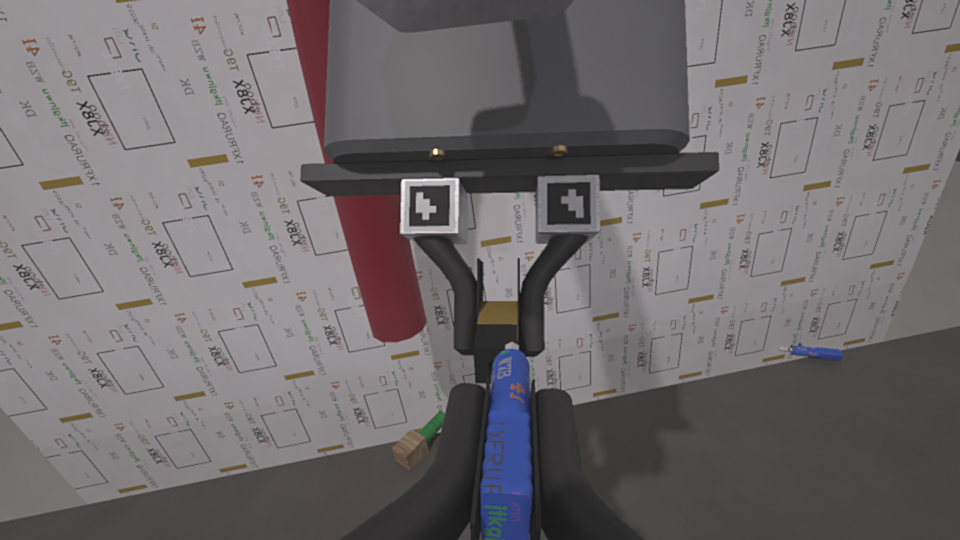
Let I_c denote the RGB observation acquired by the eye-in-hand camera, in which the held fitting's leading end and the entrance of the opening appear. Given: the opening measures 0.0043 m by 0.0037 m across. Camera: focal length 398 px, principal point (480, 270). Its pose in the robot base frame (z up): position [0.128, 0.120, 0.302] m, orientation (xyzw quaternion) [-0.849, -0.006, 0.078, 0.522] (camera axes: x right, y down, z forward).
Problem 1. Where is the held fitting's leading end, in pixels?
(512, 348)
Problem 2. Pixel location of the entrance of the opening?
(495, 366)
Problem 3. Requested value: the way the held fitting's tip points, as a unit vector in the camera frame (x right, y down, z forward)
[0.10, -0.33, 0.94]
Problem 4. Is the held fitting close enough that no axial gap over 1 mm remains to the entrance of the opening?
Yes
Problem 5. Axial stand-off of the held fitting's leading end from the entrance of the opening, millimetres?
0 mm
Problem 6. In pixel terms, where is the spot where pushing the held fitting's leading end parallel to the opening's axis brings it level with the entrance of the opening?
(512, 347)
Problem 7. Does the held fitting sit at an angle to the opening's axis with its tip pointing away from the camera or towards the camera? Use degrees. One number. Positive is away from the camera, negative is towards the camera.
7
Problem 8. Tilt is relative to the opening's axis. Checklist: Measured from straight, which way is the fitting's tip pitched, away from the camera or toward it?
The tip is pitched 7° away from the camera.
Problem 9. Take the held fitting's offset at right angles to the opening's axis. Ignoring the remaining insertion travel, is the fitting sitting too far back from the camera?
No.
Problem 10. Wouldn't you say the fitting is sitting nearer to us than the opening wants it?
Yes
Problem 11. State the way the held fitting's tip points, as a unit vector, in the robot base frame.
[-0.01, 0.99, -0.14]
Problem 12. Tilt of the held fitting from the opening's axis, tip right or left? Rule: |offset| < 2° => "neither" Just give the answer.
neither
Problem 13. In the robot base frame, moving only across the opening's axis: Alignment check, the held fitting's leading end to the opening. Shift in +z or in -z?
-z
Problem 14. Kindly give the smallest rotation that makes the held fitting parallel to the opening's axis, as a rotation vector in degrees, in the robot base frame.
[7, 0, -1]
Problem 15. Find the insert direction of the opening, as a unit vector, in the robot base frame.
[0.00, 1.00, -0.02]
